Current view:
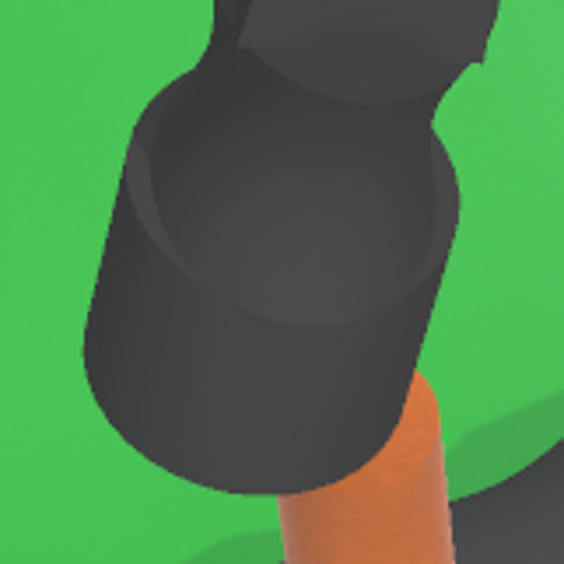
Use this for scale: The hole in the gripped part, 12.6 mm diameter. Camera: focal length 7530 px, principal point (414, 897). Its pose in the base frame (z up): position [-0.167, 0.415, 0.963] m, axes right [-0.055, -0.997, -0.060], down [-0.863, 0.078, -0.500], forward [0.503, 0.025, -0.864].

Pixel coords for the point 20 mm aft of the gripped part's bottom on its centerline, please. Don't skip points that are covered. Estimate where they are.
(295, 178)
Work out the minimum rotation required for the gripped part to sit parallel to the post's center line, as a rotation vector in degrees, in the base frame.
[-14, -3, 0]
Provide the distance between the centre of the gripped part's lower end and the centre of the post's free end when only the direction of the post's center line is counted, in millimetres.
7.3
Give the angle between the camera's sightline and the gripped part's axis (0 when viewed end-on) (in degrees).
39
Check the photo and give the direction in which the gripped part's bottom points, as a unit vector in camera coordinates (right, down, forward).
[-0.18, 0.55, 0.81]
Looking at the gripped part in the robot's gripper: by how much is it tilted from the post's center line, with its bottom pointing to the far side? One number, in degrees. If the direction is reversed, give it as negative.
-3
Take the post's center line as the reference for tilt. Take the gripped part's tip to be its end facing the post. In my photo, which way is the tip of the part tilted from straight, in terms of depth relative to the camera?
Toward the camera
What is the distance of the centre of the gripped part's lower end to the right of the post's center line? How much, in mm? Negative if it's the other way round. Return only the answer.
-6.7
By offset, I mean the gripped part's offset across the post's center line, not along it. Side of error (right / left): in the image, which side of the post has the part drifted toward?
Left
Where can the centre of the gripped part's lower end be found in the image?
(244, 367)
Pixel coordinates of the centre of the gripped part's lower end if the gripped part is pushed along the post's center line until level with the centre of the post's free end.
(253, 427)
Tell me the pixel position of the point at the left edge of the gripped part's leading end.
(82, 363)
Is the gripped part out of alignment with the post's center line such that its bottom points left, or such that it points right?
Left
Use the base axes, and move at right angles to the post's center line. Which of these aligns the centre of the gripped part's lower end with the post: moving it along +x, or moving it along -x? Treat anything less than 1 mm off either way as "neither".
neither
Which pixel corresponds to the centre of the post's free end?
(353, 420)
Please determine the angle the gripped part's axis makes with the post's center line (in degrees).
14
